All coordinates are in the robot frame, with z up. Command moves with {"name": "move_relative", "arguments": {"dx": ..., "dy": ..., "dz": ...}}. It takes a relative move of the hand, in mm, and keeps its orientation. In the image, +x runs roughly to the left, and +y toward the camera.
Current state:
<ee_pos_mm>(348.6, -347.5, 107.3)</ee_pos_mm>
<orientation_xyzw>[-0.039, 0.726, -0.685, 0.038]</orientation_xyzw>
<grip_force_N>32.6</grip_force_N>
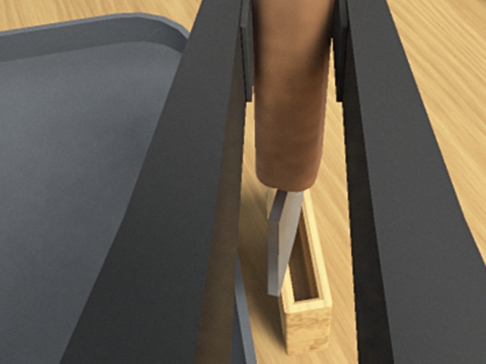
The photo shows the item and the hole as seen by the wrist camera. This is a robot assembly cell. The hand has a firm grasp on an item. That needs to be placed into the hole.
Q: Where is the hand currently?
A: (348.6, -347.5, 107.3)
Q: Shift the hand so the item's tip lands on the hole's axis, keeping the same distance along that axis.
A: {"name": "move_relative", "arguments": {"dx": -1.6, "dy": -7.7, "dz": 0.0}}
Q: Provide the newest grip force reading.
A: 32.6 N
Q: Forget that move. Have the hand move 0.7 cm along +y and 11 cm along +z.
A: {"name": "move_relative", "arguments": {"dx": 0.0, "dy": 7.0, "dz": 110.0}}
